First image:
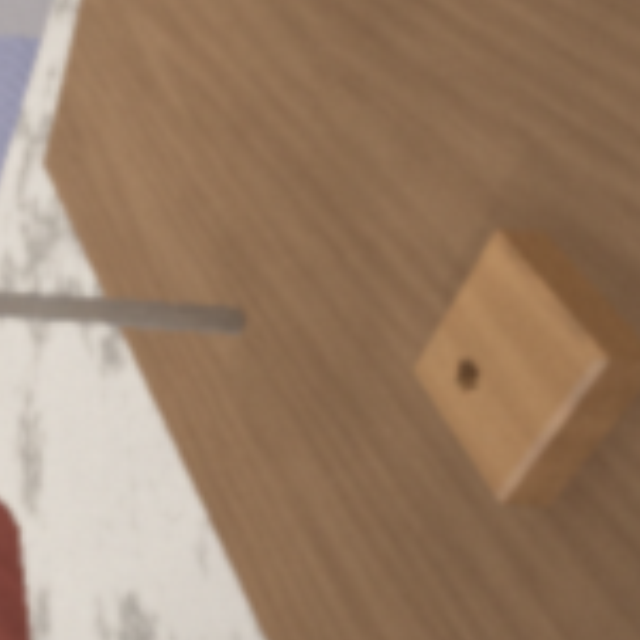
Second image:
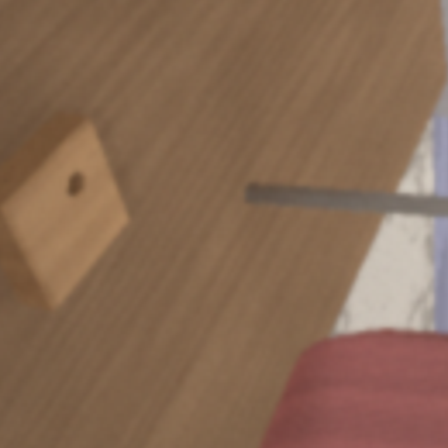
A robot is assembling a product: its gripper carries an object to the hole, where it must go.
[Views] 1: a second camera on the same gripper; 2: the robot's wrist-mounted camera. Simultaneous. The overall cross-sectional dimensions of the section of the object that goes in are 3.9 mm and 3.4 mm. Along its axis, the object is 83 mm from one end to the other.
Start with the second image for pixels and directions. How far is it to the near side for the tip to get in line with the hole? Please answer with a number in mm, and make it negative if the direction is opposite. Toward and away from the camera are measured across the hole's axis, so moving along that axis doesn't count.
5.8
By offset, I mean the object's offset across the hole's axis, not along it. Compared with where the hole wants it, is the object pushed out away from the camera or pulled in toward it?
Pushed out
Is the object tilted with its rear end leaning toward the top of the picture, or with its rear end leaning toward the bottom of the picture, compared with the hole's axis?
Up
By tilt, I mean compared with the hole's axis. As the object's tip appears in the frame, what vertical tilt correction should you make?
Tip tilted up
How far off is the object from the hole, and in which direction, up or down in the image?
4.2 mm up
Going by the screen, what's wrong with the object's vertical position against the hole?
It's high
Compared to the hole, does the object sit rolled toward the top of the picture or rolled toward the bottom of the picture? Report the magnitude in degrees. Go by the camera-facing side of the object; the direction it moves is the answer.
Hard to tell from this view: somewhere between 25 degrees up and 12 degrees down. A closer look or another angle would help.
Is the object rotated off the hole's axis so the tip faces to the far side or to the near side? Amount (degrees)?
1 degree to the near side
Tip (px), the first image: (241,320)
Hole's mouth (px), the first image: (465,374)
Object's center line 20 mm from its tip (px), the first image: (93,310)
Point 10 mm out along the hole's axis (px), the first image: (393,371)
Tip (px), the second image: (247,193)
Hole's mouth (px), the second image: (77,184)
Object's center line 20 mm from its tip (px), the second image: (354,200)
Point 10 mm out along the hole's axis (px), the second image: (128,194)
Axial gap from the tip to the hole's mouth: 28.9 mm
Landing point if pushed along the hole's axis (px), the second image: (103,165)
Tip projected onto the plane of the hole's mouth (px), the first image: (445,329)
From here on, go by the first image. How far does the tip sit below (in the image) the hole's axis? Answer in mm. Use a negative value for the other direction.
-6.0
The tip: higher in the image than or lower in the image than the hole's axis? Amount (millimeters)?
6.0 mm higher
